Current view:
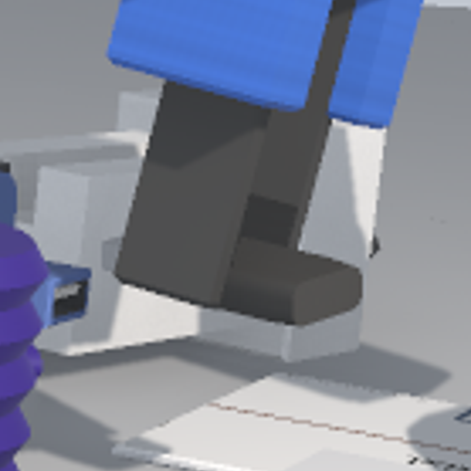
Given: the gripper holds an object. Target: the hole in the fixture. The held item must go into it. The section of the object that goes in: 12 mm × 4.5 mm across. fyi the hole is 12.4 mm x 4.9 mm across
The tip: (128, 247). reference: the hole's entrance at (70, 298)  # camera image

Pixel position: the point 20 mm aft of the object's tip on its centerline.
(221, 270)
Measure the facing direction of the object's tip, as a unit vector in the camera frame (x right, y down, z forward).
[-0.72, -0.17, 0.67]
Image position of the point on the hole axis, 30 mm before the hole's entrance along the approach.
(251, 332)
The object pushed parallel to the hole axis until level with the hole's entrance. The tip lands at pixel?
(100, 242)
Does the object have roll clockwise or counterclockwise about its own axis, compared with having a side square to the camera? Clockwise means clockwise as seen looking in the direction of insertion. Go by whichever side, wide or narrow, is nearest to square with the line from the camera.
counterclockwise
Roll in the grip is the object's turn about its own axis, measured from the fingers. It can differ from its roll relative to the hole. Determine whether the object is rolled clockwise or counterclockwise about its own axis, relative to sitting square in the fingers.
counterclockwise
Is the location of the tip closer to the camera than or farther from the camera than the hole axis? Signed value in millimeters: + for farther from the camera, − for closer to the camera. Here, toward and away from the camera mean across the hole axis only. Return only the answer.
7.9
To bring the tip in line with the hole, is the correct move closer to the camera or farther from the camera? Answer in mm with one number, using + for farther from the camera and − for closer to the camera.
-7.9
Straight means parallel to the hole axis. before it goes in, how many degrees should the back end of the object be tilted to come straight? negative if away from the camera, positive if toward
-21.8°
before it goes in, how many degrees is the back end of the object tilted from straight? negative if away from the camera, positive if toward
+21.8°
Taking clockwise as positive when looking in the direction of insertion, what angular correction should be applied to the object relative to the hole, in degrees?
10.4°
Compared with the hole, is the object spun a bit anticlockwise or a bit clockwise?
anticlockwise
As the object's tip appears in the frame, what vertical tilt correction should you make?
Tip tilted down
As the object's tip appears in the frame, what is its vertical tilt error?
Tip tilted up
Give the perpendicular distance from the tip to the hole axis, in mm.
12.2
